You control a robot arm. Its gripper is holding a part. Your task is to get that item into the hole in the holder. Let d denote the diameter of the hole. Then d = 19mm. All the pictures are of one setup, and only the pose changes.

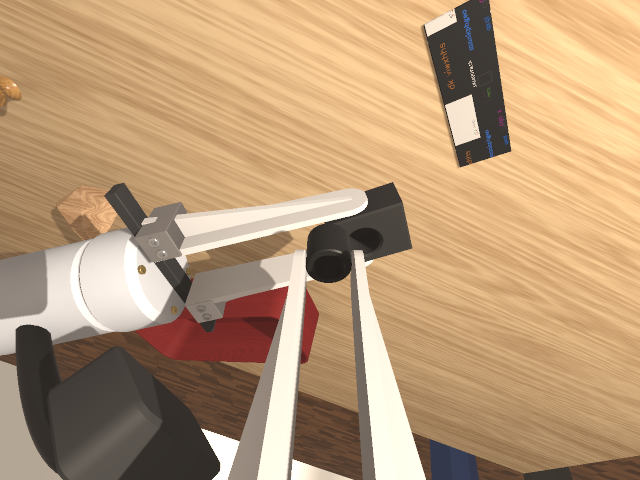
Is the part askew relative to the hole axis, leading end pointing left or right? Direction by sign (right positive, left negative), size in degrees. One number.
+2

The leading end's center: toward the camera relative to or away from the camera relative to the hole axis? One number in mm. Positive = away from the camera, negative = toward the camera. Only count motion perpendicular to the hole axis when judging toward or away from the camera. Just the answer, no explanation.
-26

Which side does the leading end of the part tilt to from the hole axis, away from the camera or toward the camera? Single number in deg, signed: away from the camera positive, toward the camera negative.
+1
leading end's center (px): x=328, y=240

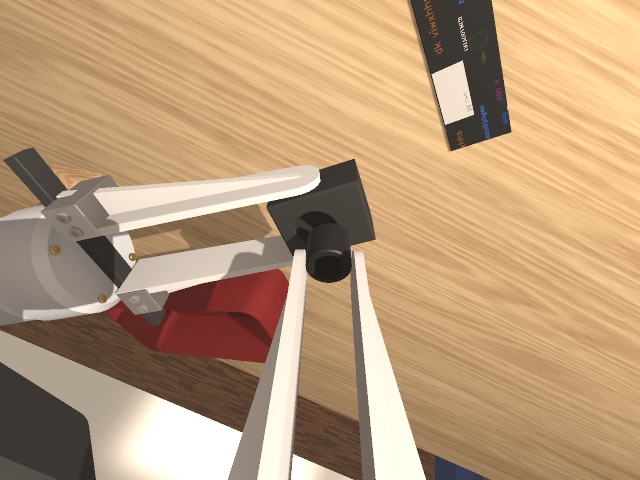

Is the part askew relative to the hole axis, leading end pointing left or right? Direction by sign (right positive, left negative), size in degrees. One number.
0

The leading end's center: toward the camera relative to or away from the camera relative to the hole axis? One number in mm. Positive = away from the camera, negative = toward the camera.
0

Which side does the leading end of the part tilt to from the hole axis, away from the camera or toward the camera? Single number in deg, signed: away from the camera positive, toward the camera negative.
-1
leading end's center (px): x=329, y=240

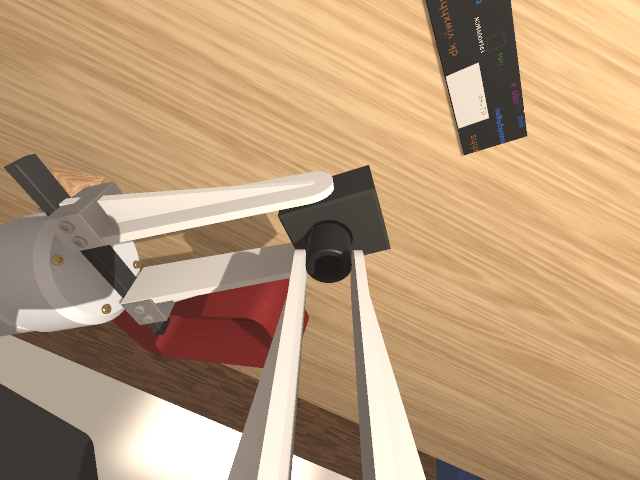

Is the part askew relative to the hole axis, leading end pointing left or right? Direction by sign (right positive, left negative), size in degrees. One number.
0

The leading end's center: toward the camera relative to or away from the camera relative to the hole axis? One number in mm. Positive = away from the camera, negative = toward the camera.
0

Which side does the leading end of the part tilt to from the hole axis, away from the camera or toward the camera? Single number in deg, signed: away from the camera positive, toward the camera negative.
0
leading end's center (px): x=328, y=240

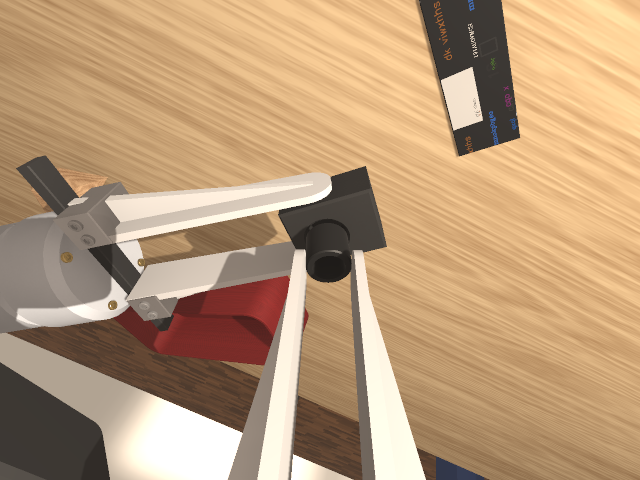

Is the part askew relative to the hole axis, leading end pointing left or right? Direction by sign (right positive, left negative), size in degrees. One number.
-4

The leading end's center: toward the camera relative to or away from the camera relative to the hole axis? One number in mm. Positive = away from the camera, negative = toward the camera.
-3

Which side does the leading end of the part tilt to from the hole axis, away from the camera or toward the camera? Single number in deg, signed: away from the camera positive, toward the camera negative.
-1
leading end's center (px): x=326, y=239

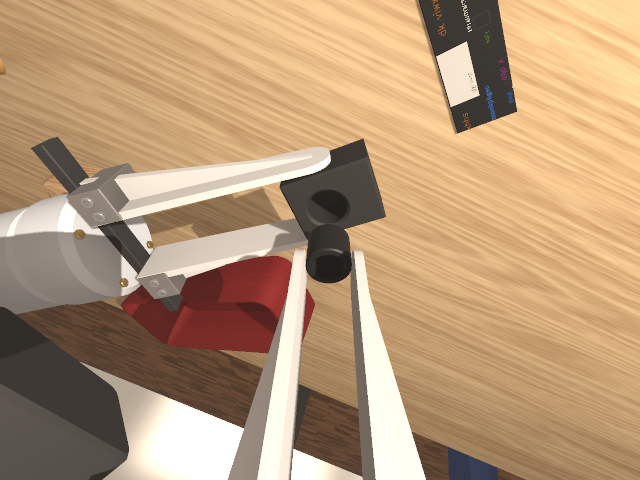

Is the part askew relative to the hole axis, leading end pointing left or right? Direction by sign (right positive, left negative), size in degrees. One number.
0

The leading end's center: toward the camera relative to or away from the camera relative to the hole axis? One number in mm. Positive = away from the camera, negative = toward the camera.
+6

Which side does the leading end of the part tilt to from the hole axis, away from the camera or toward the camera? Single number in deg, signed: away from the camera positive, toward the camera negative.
+3
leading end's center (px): x=328, y=241

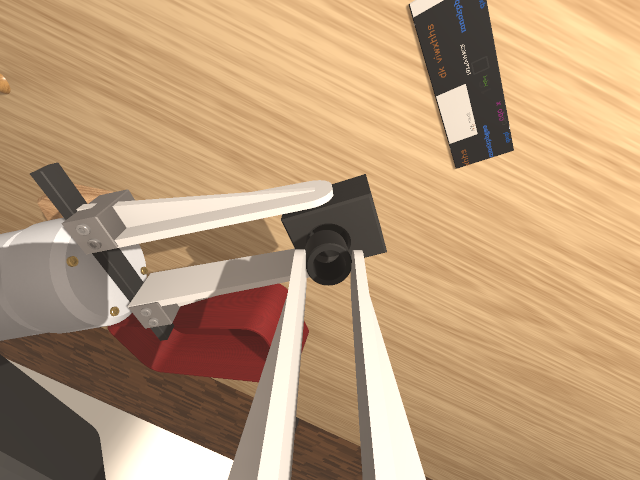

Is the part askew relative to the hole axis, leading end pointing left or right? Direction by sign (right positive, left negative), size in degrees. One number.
-5

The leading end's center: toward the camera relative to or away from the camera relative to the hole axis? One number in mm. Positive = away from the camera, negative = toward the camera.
-1

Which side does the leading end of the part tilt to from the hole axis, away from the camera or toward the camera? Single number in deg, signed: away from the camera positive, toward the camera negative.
+15
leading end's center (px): x=326, y=249

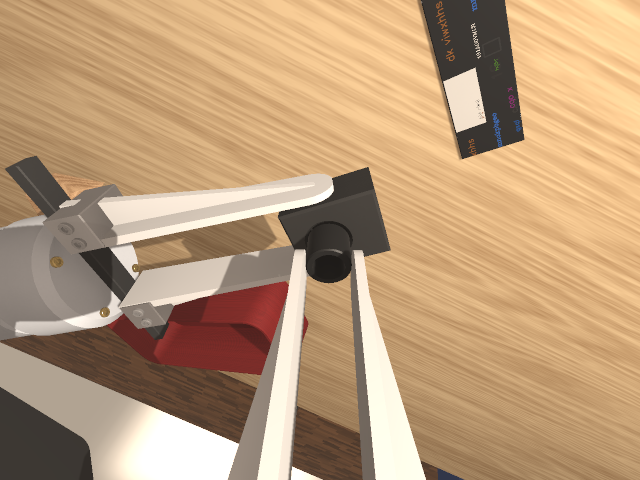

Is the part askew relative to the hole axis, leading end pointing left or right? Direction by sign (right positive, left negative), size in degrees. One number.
0

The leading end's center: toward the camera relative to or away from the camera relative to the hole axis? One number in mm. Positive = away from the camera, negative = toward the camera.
0

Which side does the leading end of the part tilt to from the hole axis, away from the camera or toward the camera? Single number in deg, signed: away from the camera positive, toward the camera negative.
0
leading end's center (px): x=328, y=241

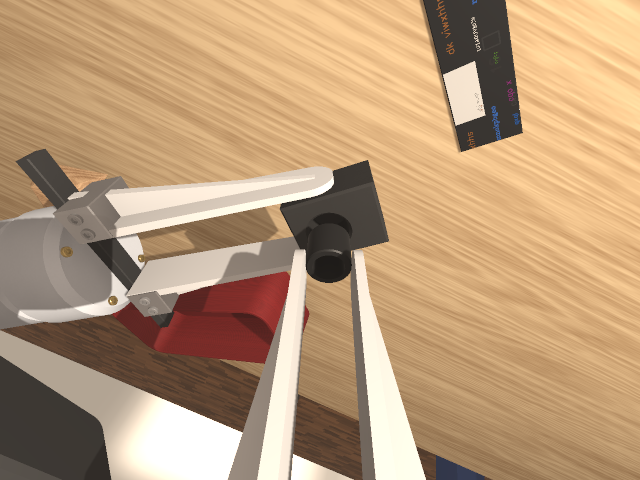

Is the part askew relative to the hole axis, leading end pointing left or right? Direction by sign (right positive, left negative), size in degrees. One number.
0

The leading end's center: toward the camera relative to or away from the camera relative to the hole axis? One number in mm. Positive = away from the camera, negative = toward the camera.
0

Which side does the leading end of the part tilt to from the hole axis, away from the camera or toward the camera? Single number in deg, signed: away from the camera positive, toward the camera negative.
0
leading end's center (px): x=328, y=240
